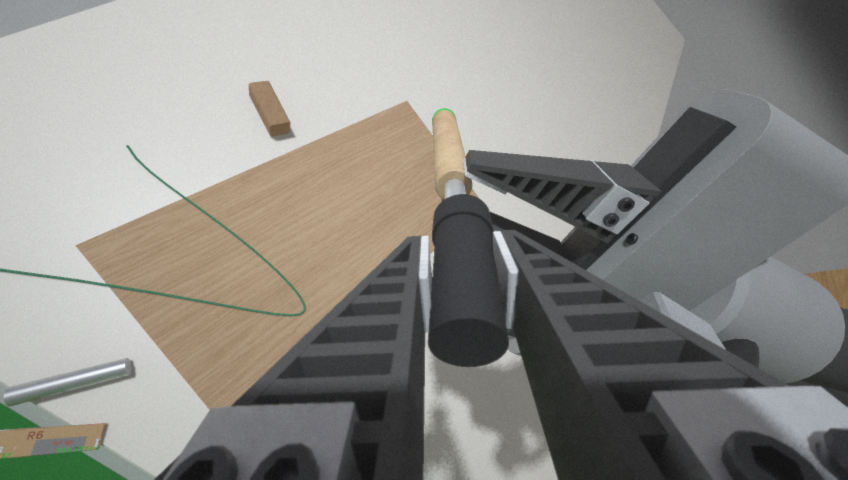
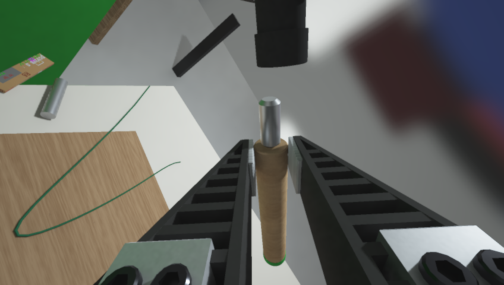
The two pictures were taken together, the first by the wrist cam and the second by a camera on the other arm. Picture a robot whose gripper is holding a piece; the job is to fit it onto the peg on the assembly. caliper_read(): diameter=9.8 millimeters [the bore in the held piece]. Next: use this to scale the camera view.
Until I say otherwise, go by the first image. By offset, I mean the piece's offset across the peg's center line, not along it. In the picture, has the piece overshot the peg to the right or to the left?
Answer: It has overshot to the right.

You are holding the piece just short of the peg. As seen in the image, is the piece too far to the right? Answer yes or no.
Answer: Yes

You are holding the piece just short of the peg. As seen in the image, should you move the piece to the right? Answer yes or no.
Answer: No

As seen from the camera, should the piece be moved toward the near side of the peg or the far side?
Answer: far

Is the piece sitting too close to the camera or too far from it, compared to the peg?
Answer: Too close

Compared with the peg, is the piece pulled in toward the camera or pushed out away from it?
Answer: Pulled in

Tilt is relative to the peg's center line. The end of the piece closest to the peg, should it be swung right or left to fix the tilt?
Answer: It should be swung left.
